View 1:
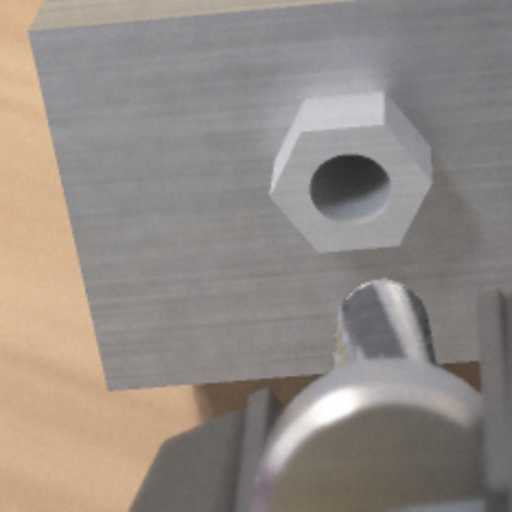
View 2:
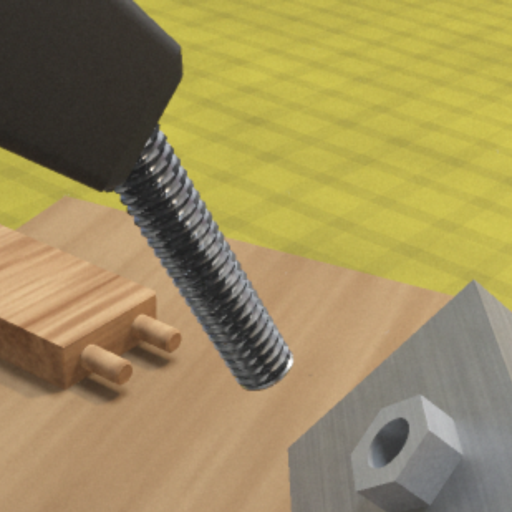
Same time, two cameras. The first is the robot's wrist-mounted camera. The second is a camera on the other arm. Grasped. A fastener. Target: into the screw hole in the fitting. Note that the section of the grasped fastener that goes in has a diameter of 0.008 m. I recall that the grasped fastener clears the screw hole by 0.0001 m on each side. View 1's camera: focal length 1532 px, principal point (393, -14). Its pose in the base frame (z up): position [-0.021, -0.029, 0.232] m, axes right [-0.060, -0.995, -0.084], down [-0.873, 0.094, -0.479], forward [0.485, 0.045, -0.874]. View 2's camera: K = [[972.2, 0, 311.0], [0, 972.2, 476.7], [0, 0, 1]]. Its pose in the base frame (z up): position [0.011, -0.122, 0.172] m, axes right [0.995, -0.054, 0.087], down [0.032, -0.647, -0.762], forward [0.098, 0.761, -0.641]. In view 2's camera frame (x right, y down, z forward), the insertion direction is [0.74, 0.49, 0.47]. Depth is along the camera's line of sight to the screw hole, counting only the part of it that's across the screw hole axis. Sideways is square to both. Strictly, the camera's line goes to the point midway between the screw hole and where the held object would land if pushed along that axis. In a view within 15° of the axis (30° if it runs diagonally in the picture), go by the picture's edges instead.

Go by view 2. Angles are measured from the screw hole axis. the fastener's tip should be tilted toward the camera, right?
yes

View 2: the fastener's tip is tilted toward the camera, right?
no

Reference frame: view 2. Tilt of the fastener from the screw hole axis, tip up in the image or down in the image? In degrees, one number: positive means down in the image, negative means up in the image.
19

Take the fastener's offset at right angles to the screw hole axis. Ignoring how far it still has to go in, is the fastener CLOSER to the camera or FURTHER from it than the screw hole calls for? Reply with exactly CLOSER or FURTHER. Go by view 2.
CLOSER
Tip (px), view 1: (382, 323)
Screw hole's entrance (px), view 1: (350, 189)
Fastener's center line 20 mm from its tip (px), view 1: (385, 384)
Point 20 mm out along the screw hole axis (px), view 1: (344, 309)
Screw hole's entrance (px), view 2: (388, 442)
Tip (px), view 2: (266, 370)
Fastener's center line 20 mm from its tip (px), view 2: (189, 245)
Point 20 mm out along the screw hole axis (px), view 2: (280, 365)
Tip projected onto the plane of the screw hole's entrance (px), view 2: (390, 458)
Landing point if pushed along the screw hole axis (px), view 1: (384, 187)
